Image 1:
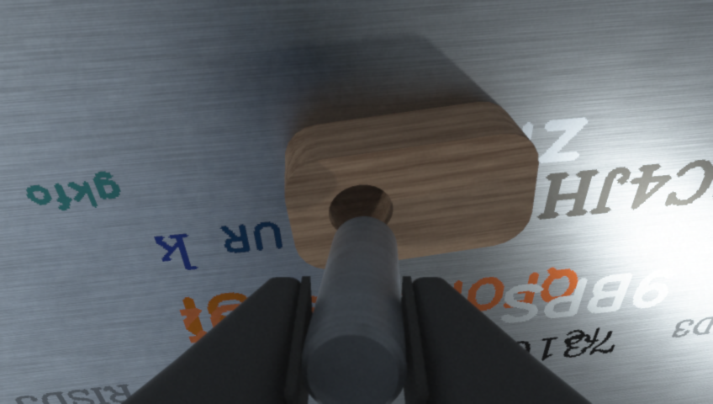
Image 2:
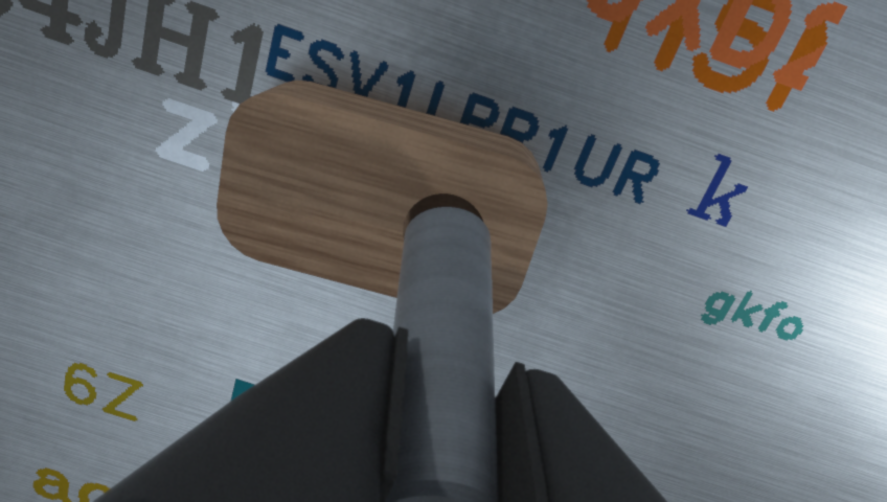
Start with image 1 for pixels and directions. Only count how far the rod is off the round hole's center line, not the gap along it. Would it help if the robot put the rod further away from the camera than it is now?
No
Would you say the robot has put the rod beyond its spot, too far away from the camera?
Yes
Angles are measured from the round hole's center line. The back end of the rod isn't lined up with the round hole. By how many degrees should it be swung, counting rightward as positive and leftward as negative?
+6°
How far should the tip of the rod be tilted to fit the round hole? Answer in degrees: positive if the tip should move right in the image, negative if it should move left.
-6°
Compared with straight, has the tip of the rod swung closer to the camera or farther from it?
farther
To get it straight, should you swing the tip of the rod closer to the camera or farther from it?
closer
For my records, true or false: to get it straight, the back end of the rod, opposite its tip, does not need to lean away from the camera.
False
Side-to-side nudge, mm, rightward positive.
1 mm
